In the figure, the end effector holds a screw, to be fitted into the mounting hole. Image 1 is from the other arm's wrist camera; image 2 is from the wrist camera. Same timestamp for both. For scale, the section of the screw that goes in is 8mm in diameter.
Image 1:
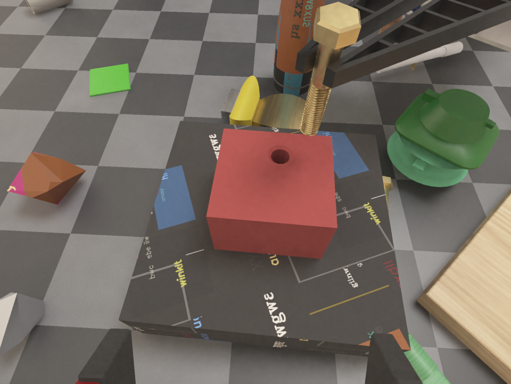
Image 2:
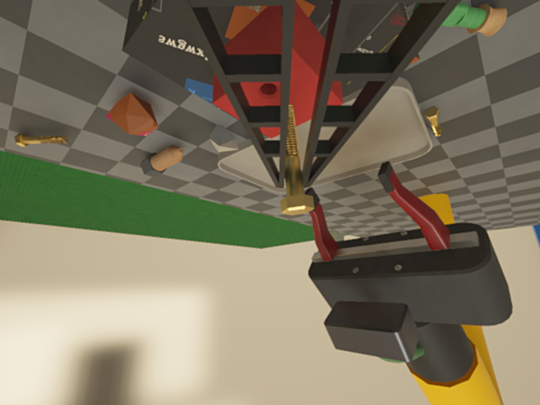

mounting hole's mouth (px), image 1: (280, 154)
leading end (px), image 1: (309, 129)
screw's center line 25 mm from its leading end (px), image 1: (320, 84)
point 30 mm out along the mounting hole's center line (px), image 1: (286, 105)
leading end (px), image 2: (285, 108)
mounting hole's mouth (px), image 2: (268, 91)
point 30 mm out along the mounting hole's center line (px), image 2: (270, 141)
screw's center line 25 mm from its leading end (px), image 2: (291, 156)
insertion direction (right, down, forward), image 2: [-0.03, -0.95, 0.30]
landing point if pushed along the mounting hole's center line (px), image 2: (283, 79)
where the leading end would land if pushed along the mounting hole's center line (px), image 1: (303, 154)

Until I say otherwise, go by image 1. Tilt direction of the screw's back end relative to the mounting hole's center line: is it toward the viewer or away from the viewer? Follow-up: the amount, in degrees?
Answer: 5.0 deg toward

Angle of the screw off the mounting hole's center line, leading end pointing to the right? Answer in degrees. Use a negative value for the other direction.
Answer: -1.2

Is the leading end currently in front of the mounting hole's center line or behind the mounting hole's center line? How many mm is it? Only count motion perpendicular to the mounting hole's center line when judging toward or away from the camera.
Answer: 2.4 mm behind

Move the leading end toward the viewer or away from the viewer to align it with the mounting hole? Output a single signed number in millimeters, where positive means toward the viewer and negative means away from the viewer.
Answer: 2.4
